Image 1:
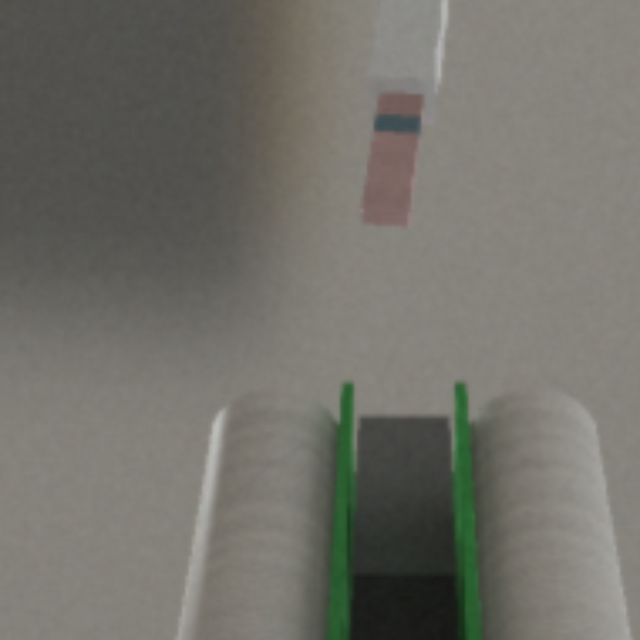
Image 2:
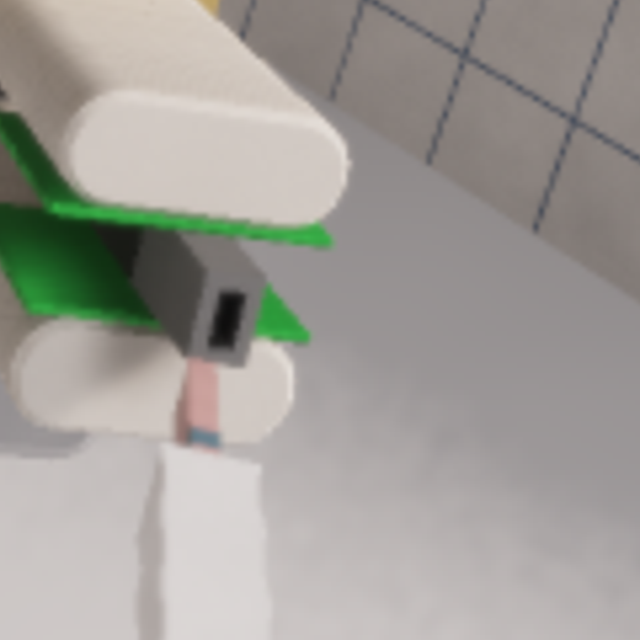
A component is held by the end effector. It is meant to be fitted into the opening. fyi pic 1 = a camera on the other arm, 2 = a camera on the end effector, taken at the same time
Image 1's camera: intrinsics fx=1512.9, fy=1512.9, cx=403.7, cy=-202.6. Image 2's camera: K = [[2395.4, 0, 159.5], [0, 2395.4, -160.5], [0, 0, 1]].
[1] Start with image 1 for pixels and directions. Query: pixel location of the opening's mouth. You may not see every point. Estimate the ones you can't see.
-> (404, 439)
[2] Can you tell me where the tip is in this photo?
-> (385, 218)
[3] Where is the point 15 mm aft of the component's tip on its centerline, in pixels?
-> (402, 97)
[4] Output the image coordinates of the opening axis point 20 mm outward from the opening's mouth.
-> (404, 282)
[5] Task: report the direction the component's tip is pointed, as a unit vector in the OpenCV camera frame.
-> [-0.10, 0.56, -0.83]
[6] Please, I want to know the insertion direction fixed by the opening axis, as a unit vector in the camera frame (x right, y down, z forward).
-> [0.00, 0.32, -0.95]
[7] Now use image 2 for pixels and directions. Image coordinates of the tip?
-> (195, 388)
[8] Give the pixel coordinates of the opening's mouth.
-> (226, 320)
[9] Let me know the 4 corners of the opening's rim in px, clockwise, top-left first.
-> (220, 289), (247, 292), (233, 350), (206, 347)
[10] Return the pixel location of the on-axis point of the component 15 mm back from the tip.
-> (198, 505)
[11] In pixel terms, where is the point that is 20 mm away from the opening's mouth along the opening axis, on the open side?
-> (316, 438)
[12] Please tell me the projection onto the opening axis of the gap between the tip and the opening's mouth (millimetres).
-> 18
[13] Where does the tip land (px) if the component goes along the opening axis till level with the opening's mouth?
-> (125, 286)
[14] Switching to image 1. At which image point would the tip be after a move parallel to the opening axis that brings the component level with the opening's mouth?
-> (382, 352)
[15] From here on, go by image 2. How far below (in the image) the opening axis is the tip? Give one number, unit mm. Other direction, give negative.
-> -4
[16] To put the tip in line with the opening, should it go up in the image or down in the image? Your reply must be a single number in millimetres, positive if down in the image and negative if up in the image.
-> 4
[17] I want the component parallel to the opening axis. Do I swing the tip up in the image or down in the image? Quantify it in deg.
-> 2.1 degrees down
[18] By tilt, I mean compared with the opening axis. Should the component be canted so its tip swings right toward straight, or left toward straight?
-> Left
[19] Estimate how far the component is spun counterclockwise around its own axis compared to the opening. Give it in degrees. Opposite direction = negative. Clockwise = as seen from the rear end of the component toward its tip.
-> -0.5
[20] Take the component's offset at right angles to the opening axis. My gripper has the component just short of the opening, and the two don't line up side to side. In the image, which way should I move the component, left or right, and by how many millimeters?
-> Right, 8 mm
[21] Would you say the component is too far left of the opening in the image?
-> Yes
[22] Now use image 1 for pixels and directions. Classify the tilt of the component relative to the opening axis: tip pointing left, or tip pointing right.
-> left
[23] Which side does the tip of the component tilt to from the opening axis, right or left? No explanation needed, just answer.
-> left
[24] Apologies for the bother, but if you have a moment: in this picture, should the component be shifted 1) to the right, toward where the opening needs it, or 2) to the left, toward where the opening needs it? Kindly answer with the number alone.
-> 1
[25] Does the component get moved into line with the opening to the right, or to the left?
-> right
